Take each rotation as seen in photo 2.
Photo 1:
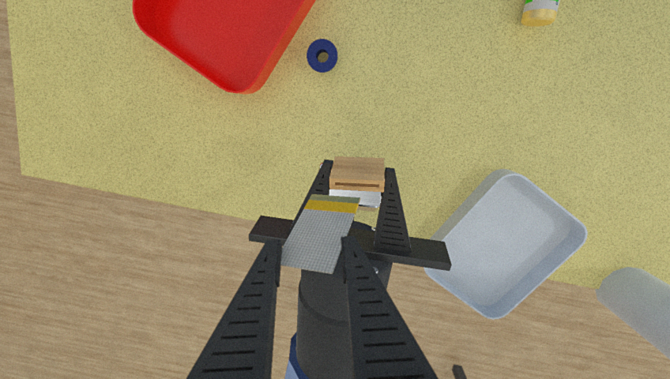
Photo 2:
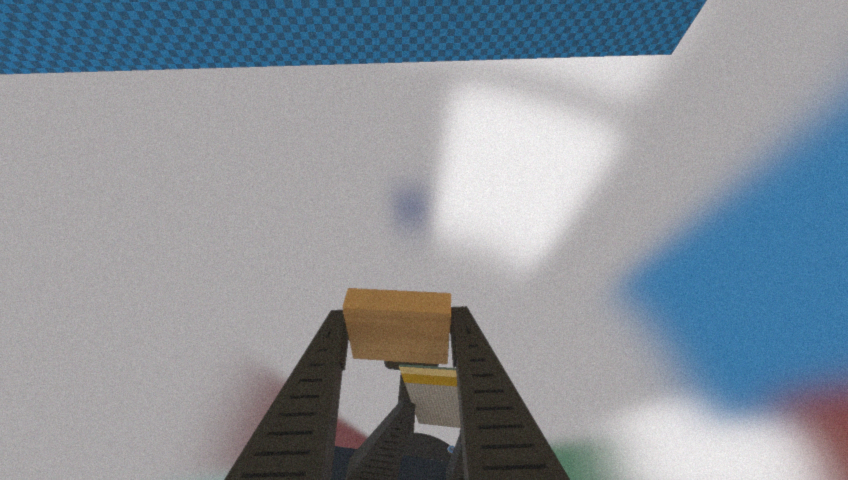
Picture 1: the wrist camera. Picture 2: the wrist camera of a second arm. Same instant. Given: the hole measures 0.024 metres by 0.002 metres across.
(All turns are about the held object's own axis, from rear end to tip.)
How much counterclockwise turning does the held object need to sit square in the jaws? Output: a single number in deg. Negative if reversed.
9.5
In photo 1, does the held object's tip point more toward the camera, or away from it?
Away
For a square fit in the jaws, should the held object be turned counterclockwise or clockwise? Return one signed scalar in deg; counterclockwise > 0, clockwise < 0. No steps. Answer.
9.5
